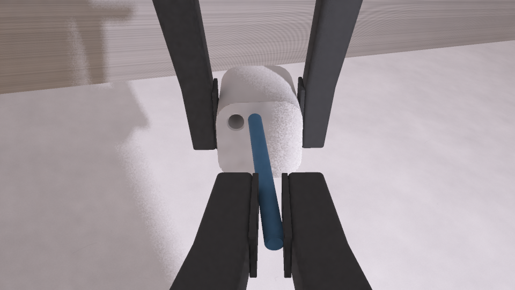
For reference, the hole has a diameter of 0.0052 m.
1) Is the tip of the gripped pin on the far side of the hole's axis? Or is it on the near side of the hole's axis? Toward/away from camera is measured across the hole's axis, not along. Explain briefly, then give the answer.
Tip at [254, 118], hole at [236, 122]
Gap along the axis ≈ 2.2 mm
Pushed straight in, it lands at [254, 116]
Its miss has a component of 6.2 px to the near side
Scale that way ≈ 2.83 px/mm
Offset = 6.2 / 2.83 = 2.2 mm
=> near side
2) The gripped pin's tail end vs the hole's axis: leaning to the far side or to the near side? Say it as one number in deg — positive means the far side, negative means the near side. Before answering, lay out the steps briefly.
If it were straight, the gripped pin would be seen about 24° from end-on
It's seen about 25° from end-on
Its tail end leans 25 - 24 = 1° to the far side, so its tip points to the near side
=> +1
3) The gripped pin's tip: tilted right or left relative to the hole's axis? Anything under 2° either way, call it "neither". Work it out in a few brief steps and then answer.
Tip at [254, 118]
50 mm back along its center line: [270, 213]
If it were straight, that would be at [258, 211]
The difference has a component of 11.5 px right
At about 4.5 px/mm, that's 11.5 / 4.5 = 2.6 mm
Its tail end leans asin(2.6 / 50) = 3° that way, so its tip points left
=> left
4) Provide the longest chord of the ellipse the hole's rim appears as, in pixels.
16 px
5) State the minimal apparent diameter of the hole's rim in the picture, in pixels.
15 px
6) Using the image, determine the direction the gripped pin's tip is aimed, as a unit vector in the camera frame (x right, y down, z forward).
[-0.07, -0.47, 0.88]
